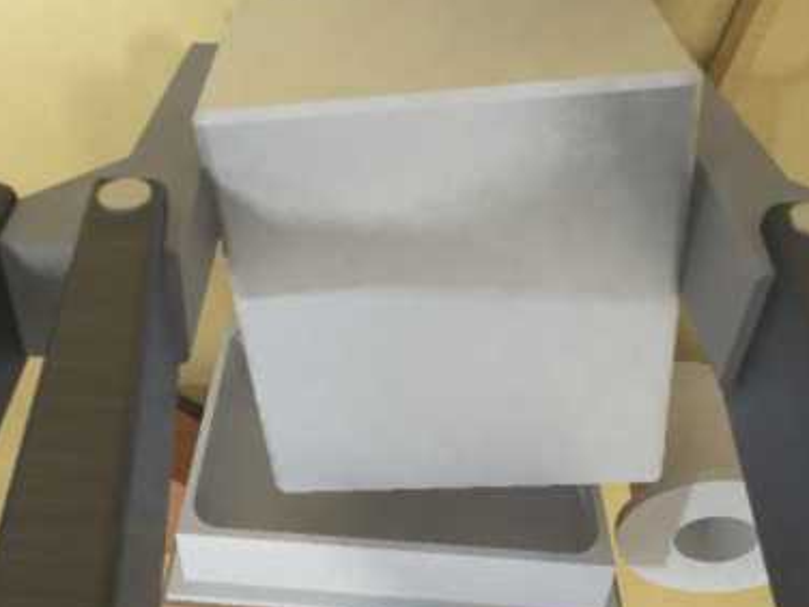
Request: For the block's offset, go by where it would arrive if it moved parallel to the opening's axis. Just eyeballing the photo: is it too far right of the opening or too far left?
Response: It's too far right.

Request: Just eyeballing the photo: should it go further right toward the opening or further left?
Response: It should go further left.

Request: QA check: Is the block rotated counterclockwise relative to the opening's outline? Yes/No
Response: Yes

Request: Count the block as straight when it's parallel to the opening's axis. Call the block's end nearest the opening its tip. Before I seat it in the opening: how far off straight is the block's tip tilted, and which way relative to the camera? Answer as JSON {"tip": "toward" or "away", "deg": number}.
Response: {"tip": "toward", "deg": 2.6}

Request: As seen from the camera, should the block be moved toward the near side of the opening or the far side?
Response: near

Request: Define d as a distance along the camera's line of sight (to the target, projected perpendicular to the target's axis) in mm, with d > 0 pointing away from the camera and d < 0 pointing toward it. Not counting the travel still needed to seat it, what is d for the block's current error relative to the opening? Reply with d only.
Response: 1.9

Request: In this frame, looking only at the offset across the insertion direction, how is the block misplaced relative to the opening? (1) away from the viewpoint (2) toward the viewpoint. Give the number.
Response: 1

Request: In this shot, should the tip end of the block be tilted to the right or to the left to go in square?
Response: It should be tilted to the left.

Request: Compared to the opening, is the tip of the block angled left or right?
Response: Right.
